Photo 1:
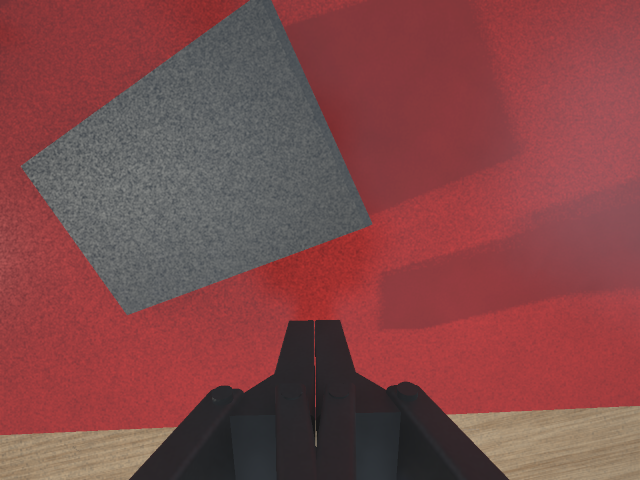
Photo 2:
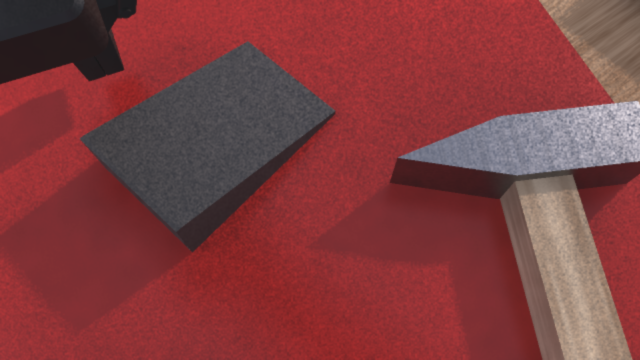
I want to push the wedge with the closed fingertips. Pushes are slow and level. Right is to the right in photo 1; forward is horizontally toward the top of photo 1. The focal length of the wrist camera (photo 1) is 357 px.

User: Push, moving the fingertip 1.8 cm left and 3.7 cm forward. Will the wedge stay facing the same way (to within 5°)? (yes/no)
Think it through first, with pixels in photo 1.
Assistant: The push goes from (314, 351) to (253, 243).
In photo 1, it goes mostly up.
The center of mass is at (222, 171). Projected to the push's height, it's at (215, 173).
The push's line passes through the center of mass.
Pushing up, through the center of mass, slides it with almost no turn.
Answer: yes
